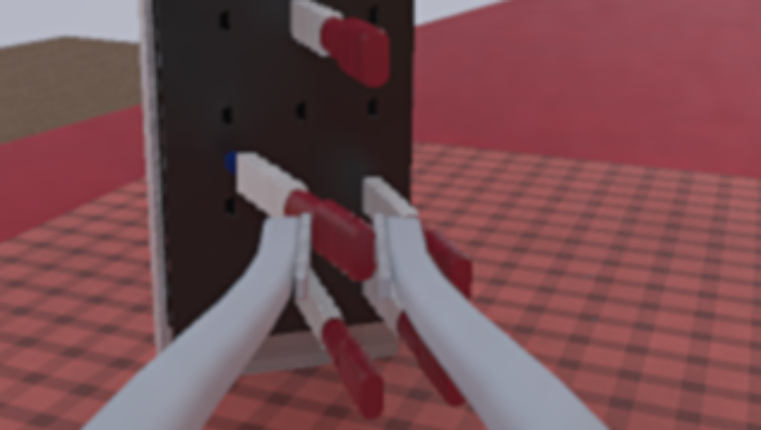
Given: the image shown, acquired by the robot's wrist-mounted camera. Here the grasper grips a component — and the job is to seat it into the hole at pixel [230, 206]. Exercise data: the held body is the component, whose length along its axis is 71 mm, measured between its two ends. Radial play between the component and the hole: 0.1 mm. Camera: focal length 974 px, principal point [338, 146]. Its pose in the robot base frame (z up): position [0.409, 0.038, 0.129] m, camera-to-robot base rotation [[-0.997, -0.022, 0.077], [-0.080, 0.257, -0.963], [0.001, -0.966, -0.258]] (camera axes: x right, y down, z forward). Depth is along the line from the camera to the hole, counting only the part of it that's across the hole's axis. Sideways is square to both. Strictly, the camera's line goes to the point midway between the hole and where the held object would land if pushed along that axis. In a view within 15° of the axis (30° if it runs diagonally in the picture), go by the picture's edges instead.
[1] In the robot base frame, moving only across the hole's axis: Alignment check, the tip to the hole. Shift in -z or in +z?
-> -z

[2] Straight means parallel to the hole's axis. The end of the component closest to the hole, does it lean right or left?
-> It leans left.

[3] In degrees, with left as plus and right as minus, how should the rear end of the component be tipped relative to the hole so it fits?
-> +9°

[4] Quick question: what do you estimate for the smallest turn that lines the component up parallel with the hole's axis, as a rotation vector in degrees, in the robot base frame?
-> [0, 0, -10]

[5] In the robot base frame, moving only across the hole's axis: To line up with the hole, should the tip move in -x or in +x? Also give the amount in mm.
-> 0.3 mm -x

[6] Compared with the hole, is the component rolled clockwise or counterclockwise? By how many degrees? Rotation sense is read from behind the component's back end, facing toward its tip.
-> Can't tell exactly from this view: somewhere between 14 degrees clockwise and 16 degrees counterclockwise. I'd look again from closer, or from another side.

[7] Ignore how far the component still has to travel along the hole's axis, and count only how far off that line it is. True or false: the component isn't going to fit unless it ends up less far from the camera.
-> False

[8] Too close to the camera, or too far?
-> Too close.

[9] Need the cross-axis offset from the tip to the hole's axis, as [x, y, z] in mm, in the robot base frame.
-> [-0.3, -0.1, -12.2]

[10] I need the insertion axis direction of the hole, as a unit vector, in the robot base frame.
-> [0.35, -0.94, 0.00]

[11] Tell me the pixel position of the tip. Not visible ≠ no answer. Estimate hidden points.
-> [228, 159]

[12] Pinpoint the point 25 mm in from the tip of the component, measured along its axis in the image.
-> [267, 187]

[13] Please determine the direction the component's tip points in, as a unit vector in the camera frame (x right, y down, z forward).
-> [-0.44, -0.22, 0.87]

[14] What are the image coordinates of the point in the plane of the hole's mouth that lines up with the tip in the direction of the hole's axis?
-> [227, 158]

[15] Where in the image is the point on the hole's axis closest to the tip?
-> [230, 208]
